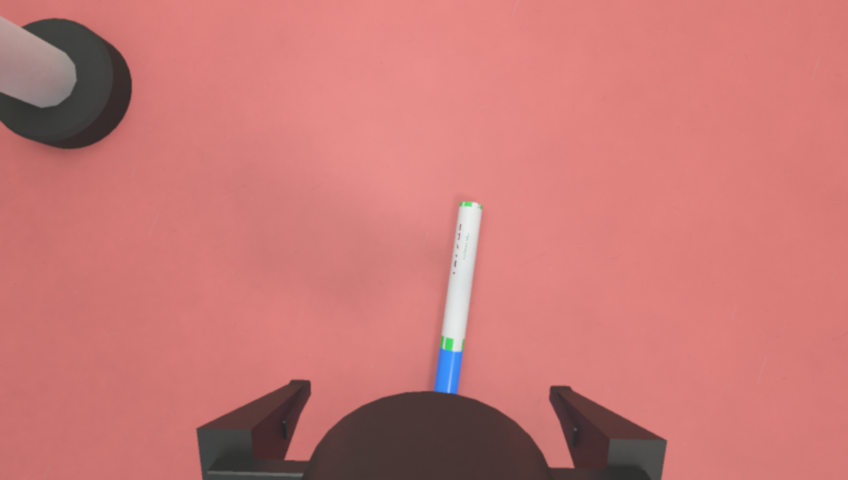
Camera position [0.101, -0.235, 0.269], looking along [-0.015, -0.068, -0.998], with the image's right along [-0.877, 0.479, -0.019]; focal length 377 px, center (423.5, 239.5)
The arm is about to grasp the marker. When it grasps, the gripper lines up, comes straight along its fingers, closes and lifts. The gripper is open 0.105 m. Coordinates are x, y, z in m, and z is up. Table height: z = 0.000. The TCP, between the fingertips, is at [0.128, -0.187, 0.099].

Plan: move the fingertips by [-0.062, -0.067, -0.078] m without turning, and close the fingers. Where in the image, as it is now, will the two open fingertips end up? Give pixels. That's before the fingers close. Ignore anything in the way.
[384, 213] and [543, 215]

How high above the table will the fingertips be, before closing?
0.021 m

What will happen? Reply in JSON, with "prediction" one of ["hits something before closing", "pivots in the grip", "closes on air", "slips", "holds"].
{"prediction": "closes on air"}
